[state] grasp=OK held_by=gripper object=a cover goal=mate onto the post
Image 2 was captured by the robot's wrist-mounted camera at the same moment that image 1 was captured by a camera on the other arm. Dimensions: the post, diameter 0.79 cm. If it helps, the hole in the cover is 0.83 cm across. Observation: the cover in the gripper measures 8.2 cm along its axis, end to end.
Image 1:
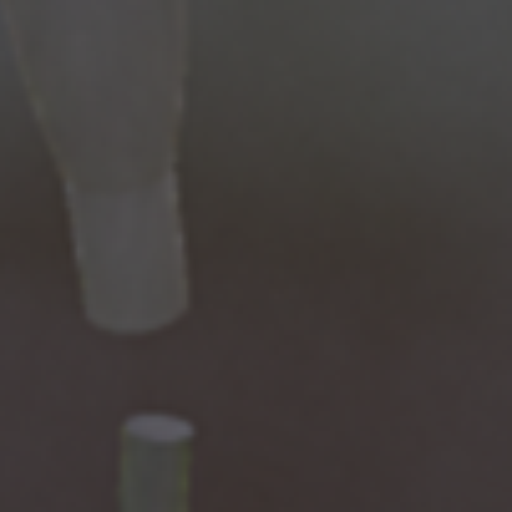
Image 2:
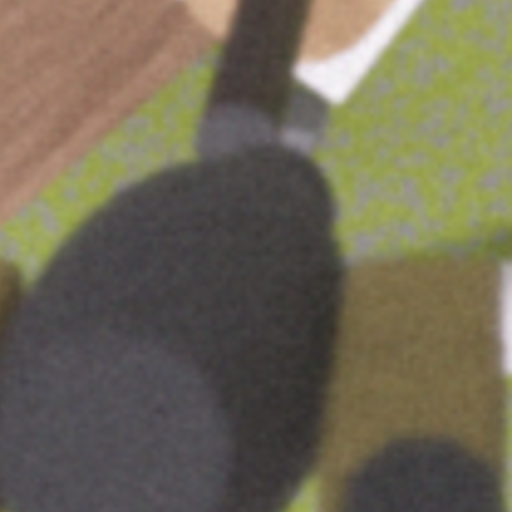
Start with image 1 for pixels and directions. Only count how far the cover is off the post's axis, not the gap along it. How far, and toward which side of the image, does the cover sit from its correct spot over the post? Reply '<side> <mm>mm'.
left 3.7mm
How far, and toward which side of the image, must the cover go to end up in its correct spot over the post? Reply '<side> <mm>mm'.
right 3.7mm
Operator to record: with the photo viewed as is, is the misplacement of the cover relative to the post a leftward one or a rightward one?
Leftward
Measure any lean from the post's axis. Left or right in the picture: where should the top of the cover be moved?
Right
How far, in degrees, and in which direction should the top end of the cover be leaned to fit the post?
11° to the right
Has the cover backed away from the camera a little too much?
Yes
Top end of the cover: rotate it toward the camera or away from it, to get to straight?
Away
